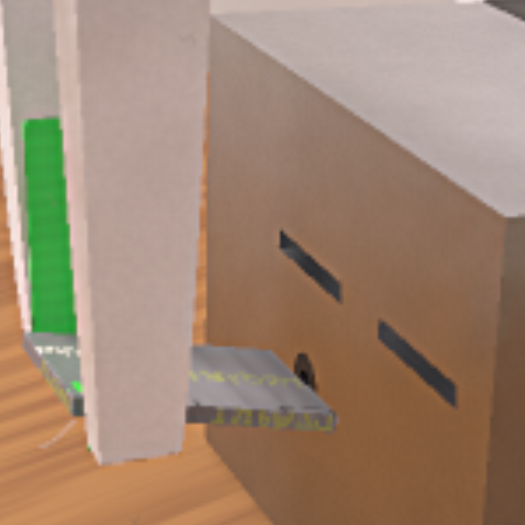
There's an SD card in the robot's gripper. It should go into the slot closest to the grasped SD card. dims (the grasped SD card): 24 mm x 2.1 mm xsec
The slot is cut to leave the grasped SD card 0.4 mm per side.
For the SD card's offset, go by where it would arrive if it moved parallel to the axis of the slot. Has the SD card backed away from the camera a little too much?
No
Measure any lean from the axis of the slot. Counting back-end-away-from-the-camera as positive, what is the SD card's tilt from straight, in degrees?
-4 degrees
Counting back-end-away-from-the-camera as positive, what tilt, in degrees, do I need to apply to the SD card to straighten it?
4 degrees
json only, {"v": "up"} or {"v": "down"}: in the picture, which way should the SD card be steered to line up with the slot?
{"v": "up"}
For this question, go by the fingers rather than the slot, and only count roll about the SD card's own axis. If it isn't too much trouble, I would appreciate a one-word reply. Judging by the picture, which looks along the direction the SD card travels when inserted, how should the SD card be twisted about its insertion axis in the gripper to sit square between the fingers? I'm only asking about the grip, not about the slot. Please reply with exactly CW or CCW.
CW
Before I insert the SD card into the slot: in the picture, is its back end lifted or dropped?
Lifted
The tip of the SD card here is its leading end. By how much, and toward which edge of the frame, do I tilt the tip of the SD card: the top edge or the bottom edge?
9° toward the top edge
